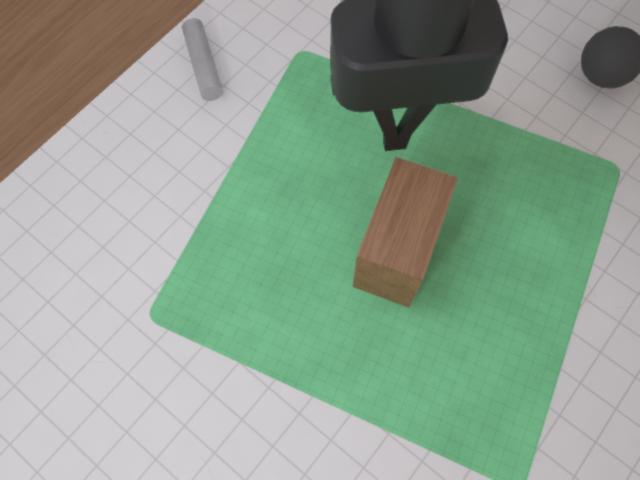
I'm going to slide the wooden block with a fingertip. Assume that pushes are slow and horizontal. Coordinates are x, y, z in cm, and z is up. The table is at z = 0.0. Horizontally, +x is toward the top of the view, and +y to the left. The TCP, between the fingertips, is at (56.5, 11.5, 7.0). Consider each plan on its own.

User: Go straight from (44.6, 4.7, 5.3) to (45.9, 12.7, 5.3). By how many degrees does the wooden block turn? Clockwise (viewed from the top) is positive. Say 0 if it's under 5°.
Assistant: 37

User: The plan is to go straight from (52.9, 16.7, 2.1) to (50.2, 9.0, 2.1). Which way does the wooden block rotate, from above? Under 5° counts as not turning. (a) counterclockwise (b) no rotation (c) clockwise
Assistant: c
